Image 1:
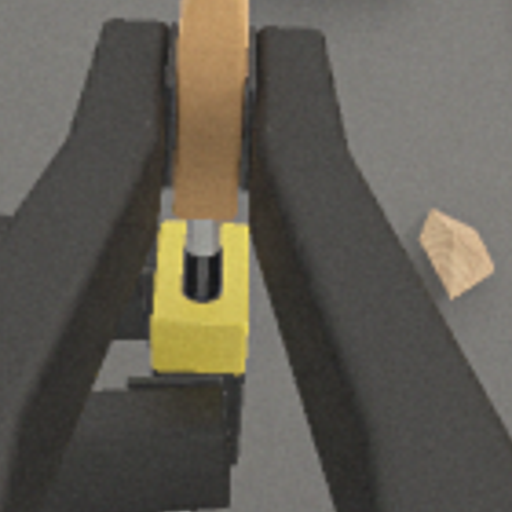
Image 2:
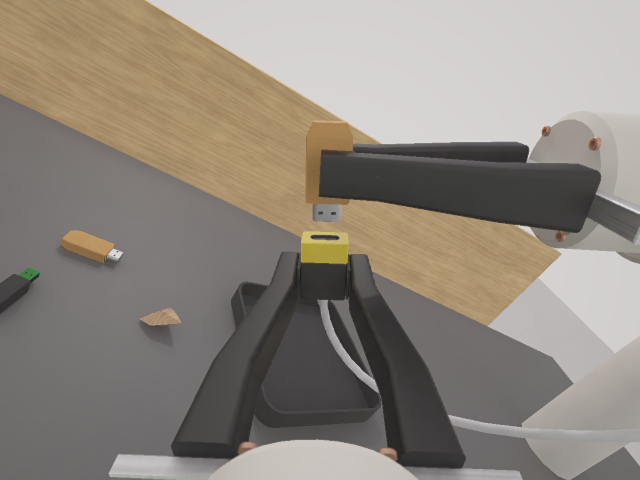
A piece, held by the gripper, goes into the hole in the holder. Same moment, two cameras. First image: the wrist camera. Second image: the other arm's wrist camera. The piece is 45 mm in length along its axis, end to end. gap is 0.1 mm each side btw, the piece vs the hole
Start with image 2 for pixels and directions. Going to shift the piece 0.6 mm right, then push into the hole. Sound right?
Not yet. That move goes the wrong way. Move the piece 0.6 mm left. Then slide it straight in.
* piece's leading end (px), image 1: (203, 226)
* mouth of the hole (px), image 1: (202, 269)
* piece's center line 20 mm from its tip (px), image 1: (209, 119)
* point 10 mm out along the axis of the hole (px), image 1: (205, 219)
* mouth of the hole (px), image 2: (324, 237)
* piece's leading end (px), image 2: (326, 220)
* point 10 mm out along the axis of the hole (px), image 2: (325, 218)
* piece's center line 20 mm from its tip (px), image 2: (328, 178)
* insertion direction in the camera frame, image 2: [-0.03, 0.91, 0.42]
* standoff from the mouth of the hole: 9.2 mm
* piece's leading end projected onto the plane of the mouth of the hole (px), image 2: (326, 237)
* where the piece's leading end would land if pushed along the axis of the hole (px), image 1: (201, 271)
